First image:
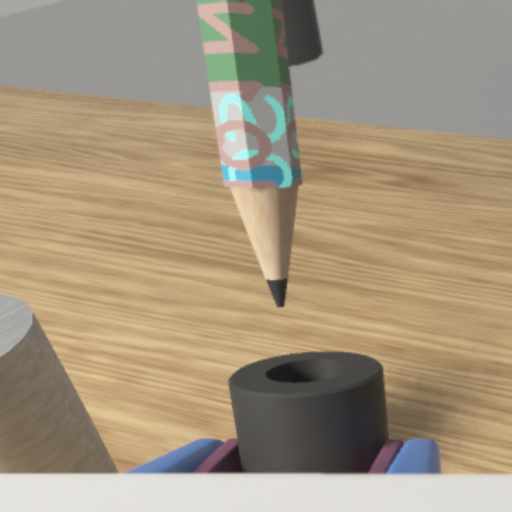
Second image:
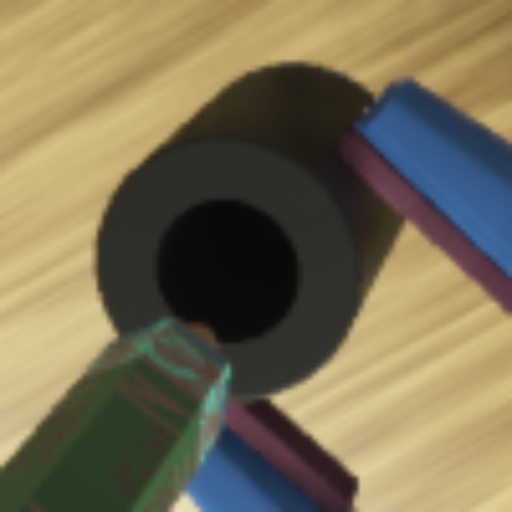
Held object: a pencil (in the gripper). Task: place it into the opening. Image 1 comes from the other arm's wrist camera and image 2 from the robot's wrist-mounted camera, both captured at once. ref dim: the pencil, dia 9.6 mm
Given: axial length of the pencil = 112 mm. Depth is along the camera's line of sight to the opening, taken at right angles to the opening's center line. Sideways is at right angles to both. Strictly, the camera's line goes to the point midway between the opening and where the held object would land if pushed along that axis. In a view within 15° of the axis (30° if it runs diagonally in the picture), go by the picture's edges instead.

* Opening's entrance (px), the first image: [307, 370]
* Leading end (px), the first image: [280, 306]
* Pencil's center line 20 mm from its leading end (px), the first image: [260, 150]
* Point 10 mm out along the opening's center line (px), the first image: [299, 301]
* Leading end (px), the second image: [205, 332]
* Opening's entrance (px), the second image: [227, 271]
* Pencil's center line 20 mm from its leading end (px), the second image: [156, 399]
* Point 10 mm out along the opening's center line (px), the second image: [206, 299]
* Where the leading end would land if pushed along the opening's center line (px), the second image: [226, 303]
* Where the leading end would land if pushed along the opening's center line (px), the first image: [289, 373]
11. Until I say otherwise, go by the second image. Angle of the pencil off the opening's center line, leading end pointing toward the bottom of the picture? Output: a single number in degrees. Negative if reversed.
0
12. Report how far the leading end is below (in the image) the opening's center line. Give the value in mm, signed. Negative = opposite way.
2.5
